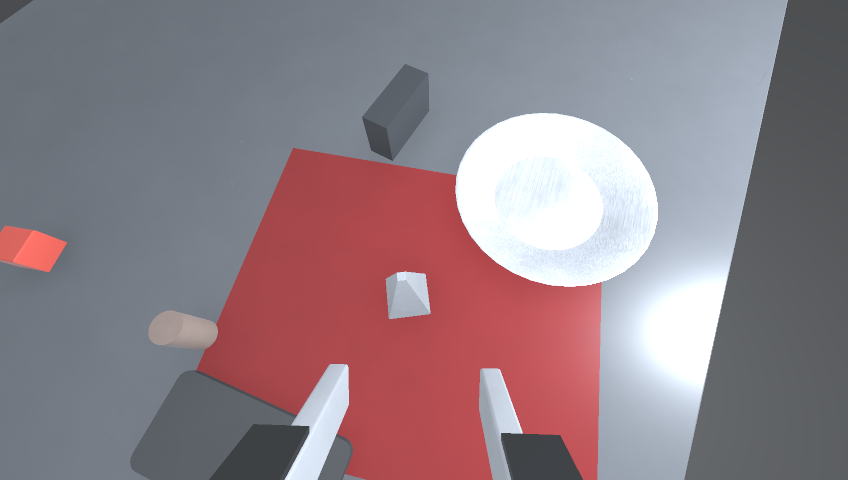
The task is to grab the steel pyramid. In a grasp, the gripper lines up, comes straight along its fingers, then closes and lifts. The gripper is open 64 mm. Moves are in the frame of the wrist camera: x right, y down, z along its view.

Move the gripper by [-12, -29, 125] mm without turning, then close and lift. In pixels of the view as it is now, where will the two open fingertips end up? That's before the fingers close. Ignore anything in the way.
[366, 289] and [441, 290]

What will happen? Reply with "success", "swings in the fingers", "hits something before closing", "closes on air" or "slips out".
success

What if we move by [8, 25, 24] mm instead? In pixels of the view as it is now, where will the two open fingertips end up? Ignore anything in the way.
[372, 412] and [486, 416]

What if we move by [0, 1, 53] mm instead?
[367, 351] and [466, 353]

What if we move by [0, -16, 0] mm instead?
[348, 352] and [479, 356]

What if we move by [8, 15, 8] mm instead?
[367, 408] and [493, 413]

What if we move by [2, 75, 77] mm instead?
[374, 444] and [464, 447]

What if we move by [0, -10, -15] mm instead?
[341, 376] and [485, 380]

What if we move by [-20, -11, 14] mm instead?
[316, 354] and [436, 357]

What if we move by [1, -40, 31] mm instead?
[361, 294] and [472, 297]
